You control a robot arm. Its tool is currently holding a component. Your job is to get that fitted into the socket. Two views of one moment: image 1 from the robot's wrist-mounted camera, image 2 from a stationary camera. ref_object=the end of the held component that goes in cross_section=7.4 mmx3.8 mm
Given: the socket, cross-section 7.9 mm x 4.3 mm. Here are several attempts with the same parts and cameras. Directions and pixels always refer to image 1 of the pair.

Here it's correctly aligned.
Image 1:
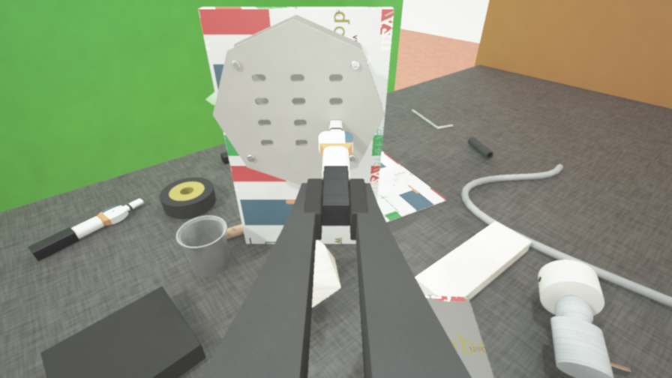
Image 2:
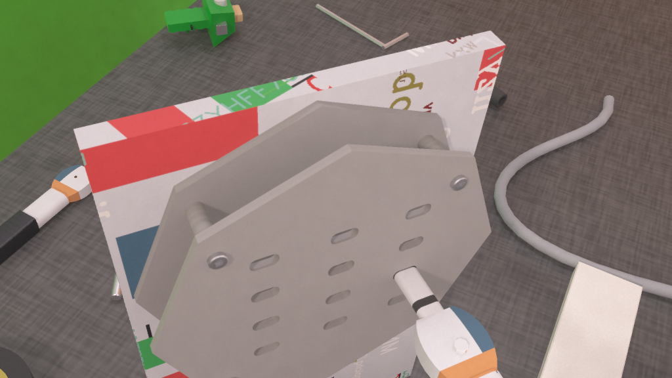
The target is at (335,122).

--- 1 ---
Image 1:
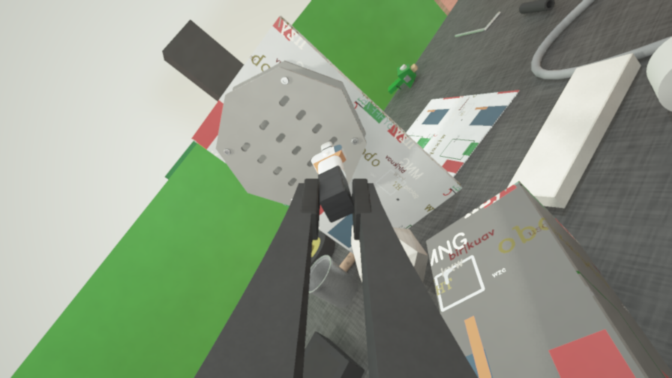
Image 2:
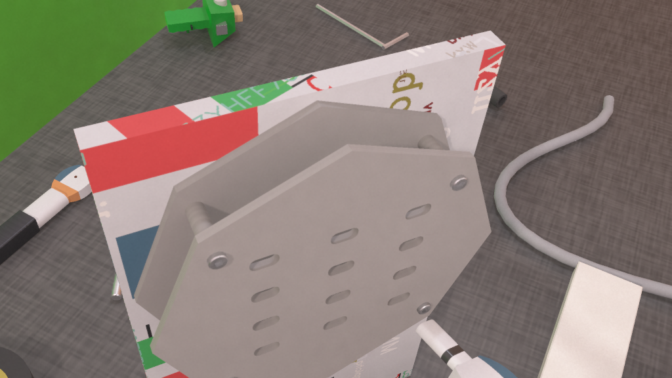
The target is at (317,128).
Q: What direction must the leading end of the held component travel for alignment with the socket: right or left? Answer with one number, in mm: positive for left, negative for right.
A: 8
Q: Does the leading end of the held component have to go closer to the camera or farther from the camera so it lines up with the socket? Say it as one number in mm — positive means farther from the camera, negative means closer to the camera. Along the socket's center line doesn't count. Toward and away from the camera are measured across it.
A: -4
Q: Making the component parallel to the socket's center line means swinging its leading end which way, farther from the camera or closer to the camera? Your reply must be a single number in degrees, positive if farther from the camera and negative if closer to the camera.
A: -11
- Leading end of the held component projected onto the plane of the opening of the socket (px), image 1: (328,136)

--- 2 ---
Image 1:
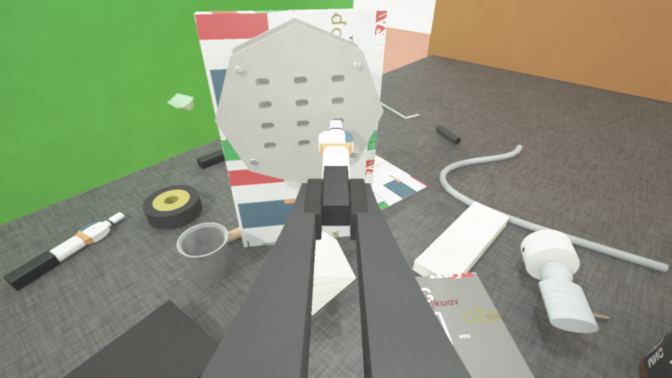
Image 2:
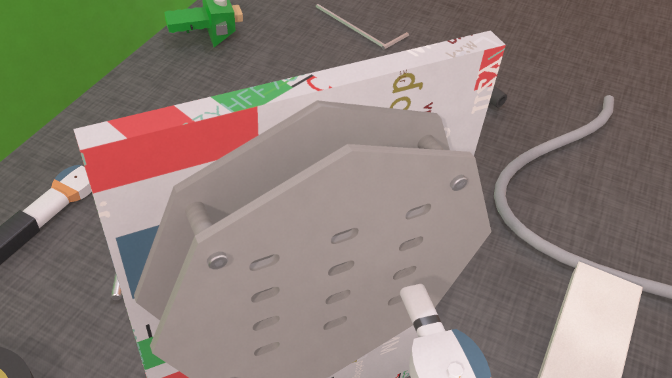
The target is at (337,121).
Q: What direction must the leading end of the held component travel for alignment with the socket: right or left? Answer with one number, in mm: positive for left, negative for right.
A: -1
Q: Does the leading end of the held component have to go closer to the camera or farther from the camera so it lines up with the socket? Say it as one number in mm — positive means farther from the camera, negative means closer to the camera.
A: 3
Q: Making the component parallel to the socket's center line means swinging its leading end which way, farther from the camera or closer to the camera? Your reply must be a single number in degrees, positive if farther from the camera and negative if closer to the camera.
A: -4
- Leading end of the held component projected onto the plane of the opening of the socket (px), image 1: (334,118)
